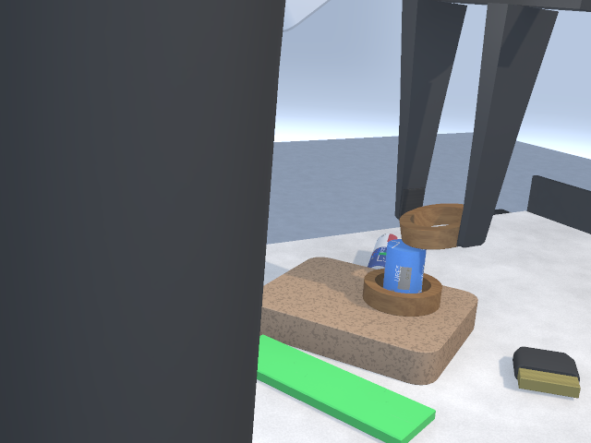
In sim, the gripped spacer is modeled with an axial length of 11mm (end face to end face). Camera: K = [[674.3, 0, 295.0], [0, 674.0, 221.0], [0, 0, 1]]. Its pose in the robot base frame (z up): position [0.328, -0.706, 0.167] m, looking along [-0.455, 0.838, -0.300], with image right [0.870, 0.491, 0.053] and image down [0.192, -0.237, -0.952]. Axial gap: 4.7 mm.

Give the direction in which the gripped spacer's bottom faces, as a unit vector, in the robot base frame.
[0.18, 0.12, -0.98]

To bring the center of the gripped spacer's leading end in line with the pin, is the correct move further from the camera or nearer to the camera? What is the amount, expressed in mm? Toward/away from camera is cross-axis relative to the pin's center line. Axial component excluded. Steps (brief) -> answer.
Bottom at [440, 234], pin at [406, 245]
Gap along the axis ≈ 4.7 mm
Pushed straight on, it lands at [439, 242]
Its miss has a component of 6.5 px further from the camera
Scale that way ≈ 0.59 px/mm
Offset = 6.5 / 0.59 = 11.0 mm
Answer: Nearer, 11.0 mm

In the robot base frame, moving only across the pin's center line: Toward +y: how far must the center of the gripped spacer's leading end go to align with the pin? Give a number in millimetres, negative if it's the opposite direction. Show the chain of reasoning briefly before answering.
Move to the right ≈ -17.0 mm, along [0.96, 0.29, 0.00]
Move further from the camera ≈ -11.1 mm, along [-0.29, 0.96, 0.00]
y: -17.0 × 0.29 + -11.1 × 0.96 = -15.6 mm
Answer: -15.6

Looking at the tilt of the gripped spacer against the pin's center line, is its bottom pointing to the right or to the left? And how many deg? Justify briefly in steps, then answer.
Bottom at [440, 234]
10 mm back along its center line: [438, 217]
If it were straight, that would be at [442, 217]
The difference has a component of 3.9 px to the left
At about 1.9 px/mm, that's 3.9 / 1.9 = 2.1 mm
Its top leans asin(2.1 / 10) = 12° that way, so its bottom points to the right
Answer: Right, 12 deg

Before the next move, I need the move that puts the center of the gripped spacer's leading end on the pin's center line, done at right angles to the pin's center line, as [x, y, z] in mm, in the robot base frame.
[-13.0, -15.6, 0.0]

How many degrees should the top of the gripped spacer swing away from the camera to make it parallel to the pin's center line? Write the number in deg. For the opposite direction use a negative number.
4

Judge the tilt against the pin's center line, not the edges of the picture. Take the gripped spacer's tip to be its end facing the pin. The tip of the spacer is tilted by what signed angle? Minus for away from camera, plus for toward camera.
-4°

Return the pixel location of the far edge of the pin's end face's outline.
[408, 239]

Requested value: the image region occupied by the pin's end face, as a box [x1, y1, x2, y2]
[387, 239, 426, 252]

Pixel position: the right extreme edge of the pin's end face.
[426, 247]

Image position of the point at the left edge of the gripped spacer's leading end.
[401, 237]

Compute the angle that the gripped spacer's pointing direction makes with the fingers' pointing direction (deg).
15 deg

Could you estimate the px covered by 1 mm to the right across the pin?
1.9

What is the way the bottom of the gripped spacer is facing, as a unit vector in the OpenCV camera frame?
[0.16, 0.93, 0.32]

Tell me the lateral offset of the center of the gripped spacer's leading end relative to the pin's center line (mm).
20.3 mm
